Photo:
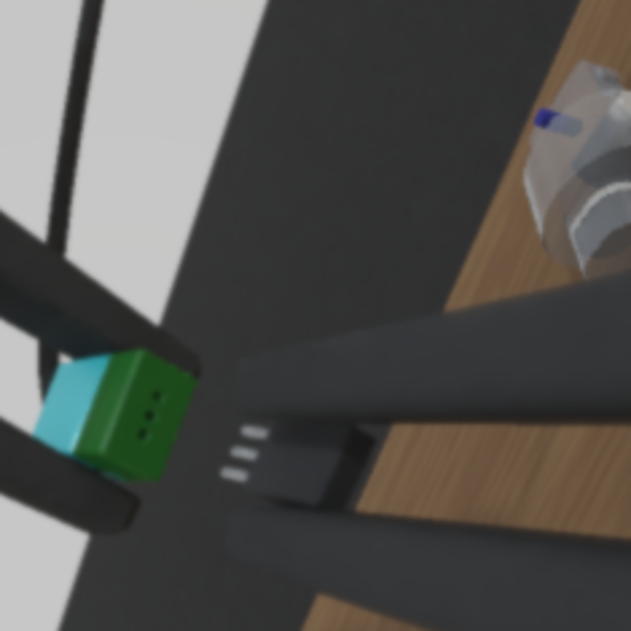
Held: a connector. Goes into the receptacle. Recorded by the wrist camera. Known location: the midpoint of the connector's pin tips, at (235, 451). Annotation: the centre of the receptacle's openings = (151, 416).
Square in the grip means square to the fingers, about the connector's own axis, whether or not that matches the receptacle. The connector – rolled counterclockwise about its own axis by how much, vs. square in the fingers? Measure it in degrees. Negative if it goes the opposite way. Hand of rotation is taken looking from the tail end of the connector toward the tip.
-23.3
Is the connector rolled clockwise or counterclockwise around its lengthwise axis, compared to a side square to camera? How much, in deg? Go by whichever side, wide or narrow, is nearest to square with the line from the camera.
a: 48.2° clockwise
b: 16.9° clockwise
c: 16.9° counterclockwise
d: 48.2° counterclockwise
b
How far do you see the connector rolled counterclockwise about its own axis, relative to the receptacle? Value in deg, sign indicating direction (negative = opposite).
-2.1
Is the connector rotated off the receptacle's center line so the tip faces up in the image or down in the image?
up
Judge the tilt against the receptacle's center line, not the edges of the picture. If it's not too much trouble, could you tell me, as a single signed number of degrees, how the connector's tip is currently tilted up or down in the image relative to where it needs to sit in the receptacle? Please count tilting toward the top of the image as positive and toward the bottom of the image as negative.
+5.8°
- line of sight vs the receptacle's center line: 29.4°
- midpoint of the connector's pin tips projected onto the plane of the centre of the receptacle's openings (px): (155, 452)
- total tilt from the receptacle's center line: 6.5°
